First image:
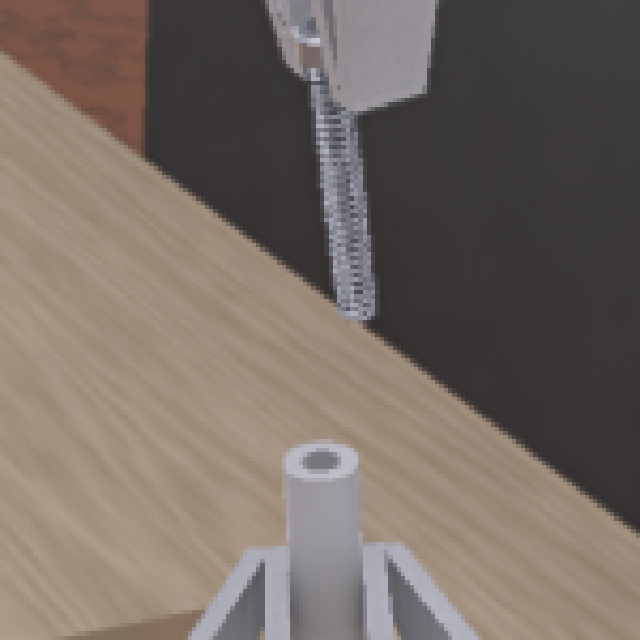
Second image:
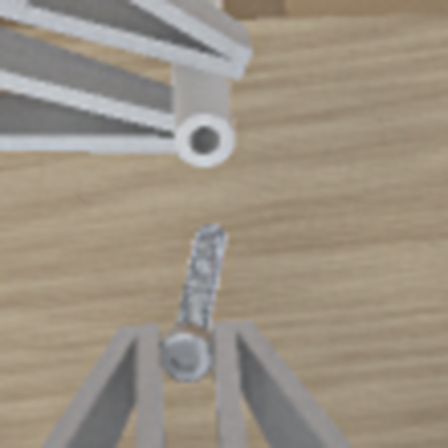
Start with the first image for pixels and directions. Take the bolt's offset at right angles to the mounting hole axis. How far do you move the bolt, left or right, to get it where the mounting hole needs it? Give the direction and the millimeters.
3.3 mm left

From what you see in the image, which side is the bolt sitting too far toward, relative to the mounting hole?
The right

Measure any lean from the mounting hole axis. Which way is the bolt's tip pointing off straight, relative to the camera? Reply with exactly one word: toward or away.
away

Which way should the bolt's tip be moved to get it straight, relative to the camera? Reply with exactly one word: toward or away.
toward

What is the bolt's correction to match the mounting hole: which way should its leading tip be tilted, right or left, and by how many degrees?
Left, 4 degrees

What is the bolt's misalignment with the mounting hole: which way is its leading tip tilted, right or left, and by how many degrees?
Right, 4 degrees

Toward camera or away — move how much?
1.6 mm toward the camera.

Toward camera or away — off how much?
1.6 mm away from the camera.
